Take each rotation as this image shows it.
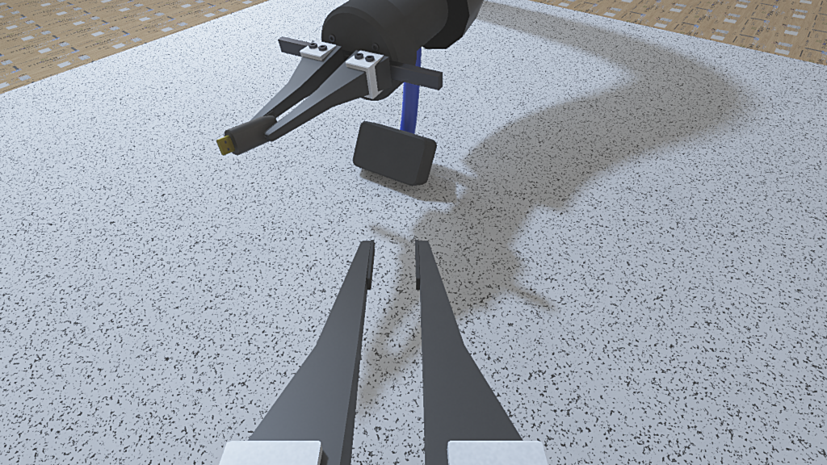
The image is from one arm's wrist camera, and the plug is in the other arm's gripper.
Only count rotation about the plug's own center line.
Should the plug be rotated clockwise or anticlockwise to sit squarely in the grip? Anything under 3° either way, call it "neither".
Clockwise
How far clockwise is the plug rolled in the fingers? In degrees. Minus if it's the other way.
-15
